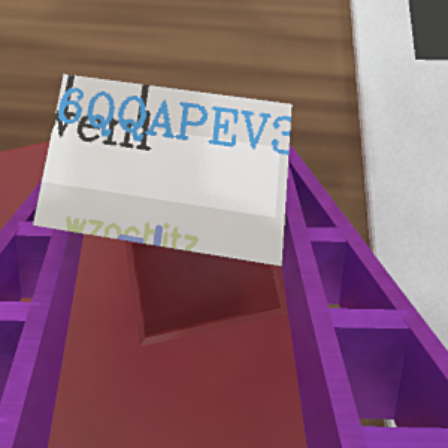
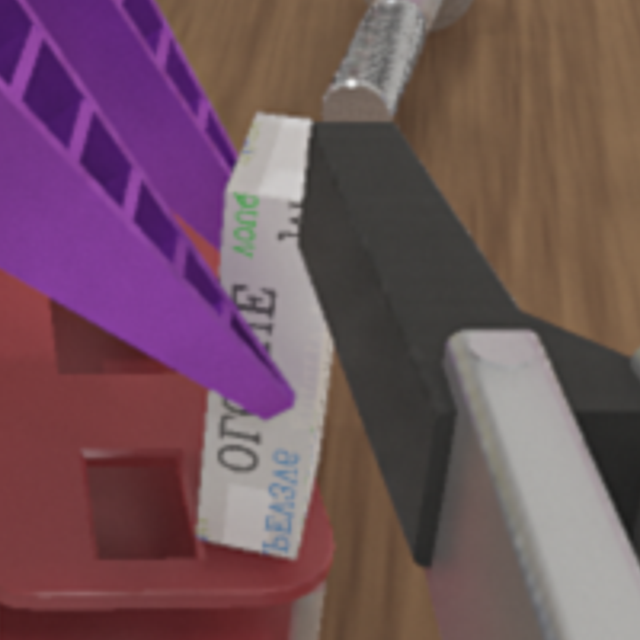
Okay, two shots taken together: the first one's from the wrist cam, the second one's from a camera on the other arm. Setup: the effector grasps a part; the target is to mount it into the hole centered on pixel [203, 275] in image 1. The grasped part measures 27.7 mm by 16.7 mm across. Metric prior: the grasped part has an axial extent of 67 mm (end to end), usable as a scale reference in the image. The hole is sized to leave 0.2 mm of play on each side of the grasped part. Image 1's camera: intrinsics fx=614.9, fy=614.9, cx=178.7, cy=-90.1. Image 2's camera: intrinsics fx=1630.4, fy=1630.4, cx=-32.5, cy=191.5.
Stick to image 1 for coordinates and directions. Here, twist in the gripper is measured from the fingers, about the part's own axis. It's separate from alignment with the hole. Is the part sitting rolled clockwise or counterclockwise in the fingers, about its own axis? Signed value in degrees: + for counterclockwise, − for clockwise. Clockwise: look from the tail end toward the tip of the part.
-7
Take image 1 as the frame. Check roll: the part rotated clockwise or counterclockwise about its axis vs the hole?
Clockwise
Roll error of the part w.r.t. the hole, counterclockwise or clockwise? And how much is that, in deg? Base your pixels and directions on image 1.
Clockwise, 19 deg
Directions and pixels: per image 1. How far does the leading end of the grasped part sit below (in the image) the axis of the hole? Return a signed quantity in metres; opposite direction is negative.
-0.0206
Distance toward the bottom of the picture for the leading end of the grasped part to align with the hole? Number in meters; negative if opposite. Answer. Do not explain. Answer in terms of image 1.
0.0206
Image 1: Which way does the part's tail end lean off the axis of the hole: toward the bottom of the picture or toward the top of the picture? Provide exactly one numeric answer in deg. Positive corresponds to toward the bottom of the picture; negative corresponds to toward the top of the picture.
0
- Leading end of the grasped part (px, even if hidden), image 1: [195, 167]
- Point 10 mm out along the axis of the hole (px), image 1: [201, 283]
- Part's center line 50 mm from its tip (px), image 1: [176, 165]
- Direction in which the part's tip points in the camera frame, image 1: [0.08, 0.39, 0.92]
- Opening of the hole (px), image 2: [140, 501]
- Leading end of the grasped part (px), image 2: [259, 497]
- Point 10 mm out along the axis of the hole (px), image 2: [142, 456]
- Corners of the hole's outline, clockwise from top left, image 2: [85, 452], [177, 451], [199, 554], [98, 556]
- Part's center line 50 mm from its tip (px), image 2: [285, 252]
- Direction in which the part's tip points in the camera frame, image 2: [0.00, 0.88, 0.48]
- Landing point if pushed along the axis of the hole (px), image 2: [257, 510]
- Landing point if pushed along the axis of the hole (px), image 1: [195, 167]
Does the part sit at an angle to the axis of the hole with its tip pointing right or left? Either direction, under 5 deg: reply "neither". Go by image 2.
neither
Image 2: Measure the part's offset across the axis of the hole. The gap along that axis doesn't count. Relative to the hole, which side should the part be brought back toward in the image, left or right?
Left
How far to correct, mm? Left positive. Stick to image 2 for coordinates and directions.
20.6 mm
